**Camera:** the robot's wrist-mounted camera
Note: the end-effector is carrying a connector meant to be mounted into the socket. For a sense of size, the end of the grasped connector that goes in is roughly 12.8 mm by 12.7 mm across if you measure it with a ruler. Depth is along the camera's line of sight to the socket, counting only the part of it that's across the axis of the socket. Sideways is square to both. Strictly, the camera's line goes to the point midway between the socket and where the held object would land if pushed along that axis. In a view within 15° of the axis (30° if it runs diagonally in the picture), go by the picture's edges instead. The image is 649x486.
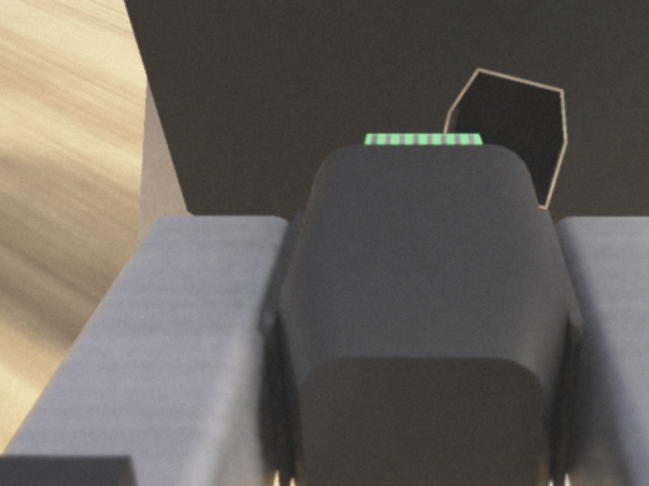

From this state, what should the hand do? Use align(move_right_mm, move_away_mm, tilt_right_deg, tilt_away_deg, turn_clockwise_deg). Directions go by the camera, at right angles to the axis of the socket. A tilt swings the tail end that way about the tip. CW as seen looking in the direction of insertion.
align(4.3, 0.2, -11, 1, 12)
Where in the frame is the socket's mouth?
(504, 138)
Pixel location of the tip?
(422, 206)
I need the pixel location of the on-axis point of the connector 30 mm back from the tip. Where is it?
(421, 414)
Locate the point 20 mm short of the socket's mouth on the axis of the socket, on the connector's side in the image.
(482, 195)
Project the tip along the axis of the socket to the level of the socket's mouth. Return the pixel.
(470, 120)
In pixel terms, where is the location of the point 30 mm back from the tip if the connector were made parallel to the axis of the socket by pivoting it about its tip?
(322, 385)
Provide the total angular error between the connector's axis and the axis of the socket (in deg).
11.0 deg
